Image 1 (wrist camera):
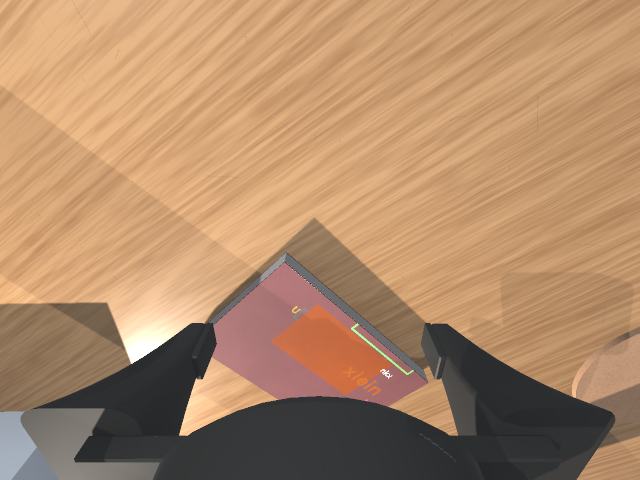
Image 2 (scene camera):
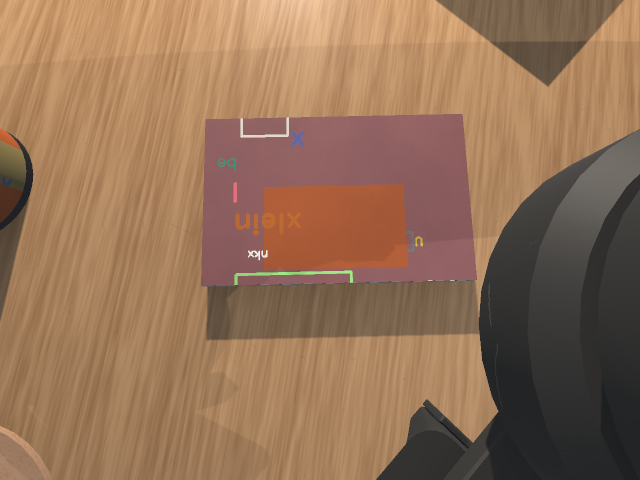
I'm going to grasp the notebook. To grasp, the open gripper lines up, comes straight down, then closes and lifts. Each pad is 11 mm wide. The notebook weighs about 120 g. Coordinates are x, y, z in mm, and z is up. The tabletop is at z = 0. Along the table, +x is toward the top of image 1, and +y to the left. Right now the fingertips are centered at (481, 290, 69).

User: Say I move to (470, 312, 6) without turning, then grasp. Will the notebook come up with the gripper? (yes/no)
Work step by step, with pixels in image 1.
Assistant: Open fingertips: (212, 271) and (349, 271)
Their height above the table: 6 mm
Way in: clear.
The fingers overlap it by 6 mm from their tips.
They meet a corner or a slope.
That's too steep for friction to hold.
Answer: no

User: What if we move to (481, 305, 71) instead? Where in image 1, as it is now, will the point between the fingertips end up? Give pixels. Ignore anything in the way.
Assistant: (278, 336)

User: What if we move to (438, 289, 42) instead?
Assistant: (321, 358)
